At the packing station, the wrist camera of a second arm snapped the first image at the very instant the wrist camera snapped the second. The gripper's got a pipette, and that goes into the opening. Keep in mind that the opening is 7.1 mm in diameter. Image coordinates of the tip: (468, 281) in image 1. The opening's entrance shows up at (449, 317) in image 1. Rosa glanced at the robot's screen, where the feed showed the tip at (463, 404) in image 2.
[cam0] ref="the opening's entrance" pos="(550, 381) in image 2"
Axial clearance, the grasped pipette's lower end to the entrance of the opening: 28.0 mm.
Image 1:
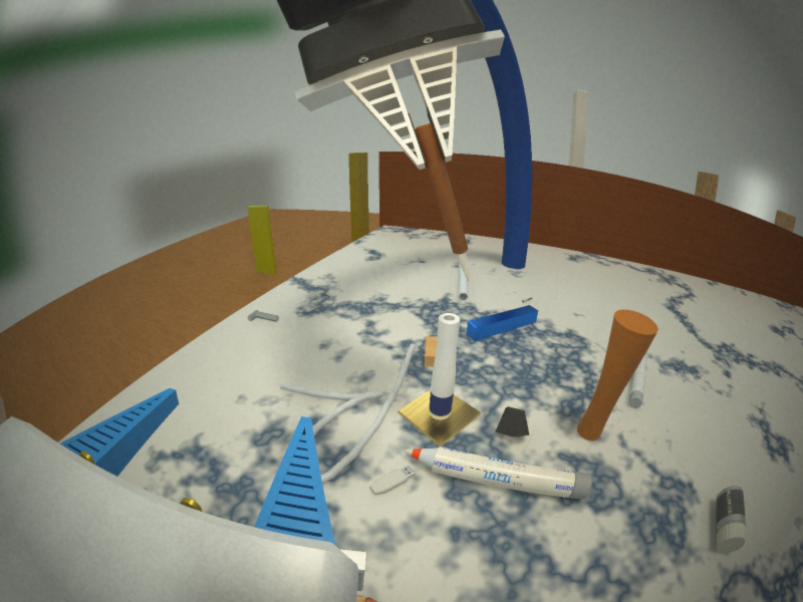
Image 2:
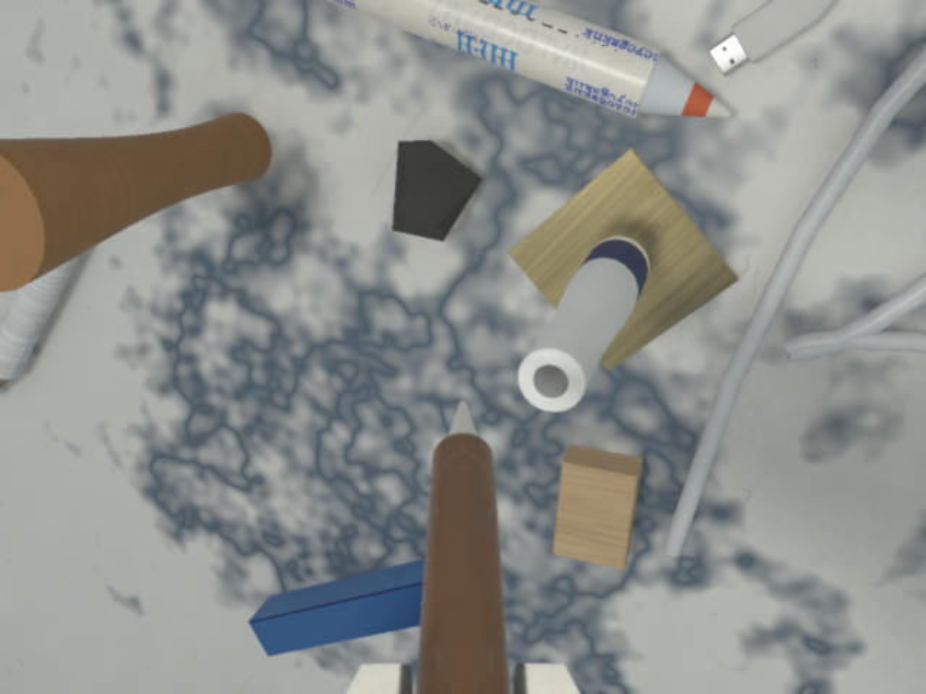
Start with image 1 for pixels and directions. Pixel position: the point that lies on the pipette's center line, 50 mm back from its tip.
(445, 198)
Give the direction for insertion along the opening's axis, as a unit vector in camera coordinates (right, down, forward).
[-0.01, 0.89, 0.45]
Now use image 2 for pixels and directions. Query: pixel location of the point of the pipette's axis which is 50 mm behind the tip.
(463, 585)
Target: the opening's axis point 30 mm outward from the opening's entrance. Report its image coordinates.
(509, 451)
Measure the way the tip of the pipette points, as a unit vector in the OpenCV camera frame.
[0.00, -0.35, 0.94]
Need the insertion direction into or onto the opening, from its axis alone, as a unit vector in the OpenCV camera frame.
[0.32, -0.35, 0.88]
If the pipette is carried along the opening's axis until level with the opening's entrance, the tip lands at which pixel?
(508, 345)
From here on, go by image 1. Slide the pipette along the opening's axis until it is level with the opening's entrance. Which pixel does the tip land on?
(464, 323)
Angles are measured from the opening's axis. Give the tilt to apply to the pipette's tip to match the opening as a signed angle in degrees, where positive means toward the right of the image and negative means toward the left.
-18°
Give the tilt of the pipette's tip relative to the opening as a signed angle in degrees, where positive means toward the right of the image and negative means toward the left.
+18°
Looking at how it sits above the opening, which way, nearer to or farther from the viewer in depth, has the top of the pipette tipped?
Toward the viewer
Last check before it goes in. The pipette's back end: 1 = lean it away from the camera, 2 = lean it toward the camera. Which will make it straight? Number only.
1
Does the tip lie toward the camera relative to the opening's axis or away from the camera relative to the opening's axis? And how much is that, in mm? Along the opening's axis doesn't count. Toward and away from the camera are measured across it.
toward, 4.9 mm
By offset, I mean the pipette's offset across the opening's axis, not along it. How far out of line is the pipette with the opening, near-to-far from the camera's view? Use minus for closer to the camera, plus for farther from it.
-4.9 mm
